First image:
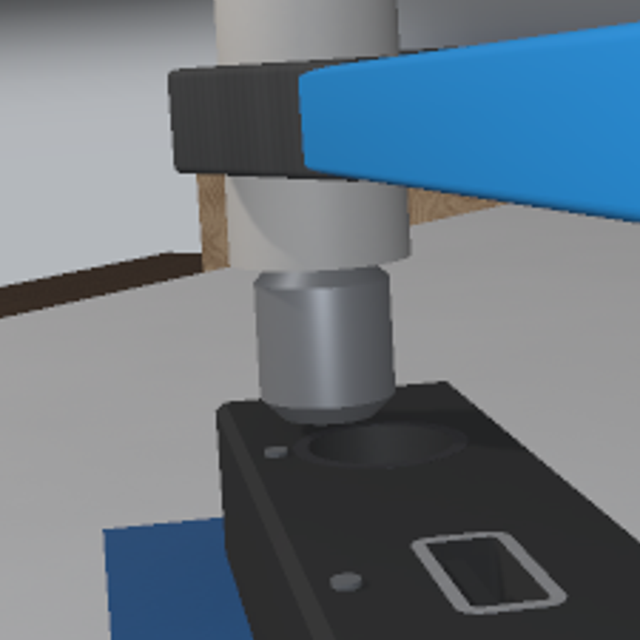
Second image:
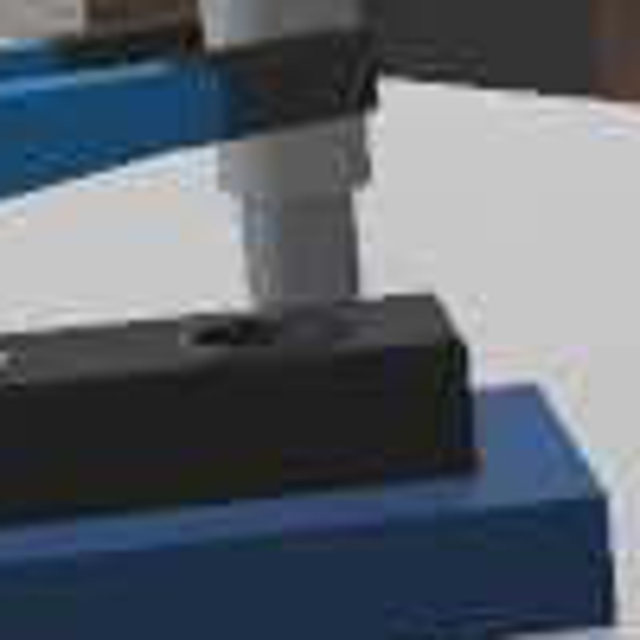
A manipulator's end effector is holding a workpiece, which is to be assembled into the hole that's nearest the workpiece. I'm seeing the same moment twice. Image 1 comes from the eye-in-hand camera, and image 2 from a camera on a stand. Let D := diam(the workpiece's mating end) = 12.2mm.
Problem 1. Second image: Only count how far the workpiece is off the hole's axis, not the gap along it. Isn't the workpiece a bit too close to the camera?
No
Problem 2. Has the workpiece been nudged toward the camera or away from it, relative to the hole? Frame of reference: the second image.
Away from it
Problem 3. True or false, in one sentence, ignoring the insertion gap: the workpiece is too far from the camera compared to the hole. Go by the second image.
True, it is too far from the camera.
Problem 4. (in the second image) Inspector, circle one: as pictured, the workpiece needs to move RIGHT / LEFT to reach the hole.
Left
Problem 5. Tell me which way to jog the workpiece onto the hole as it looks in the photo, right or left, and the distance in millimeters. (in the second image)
Left, 6.6 millimeters
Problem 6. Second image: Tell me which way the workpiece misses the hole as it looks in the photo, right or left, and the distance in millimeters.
Right, 6.6 millimeters
